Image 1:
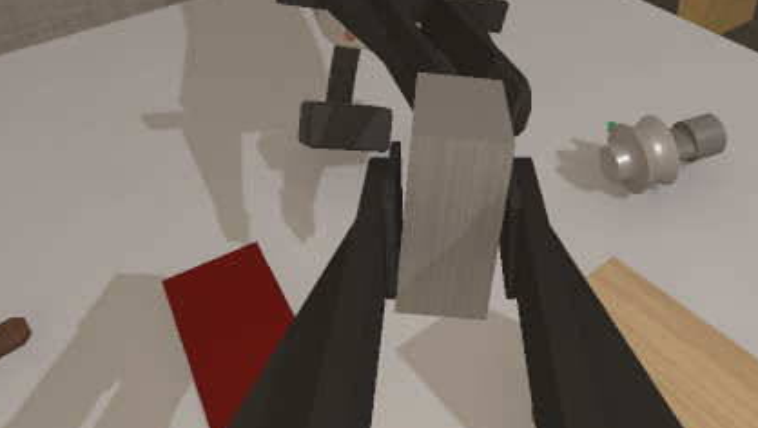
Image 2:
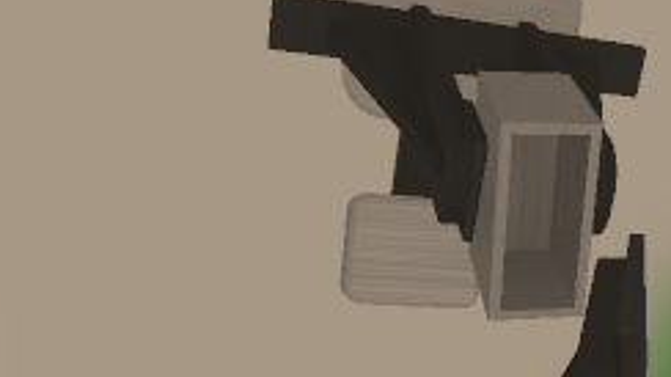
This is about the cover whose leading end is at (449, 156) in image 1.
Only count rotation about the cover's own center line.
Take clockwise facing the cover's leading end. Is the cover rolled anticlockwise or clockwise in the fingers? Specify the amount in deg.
6° anticlockwise

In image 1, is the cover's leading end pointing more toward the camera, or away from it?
away
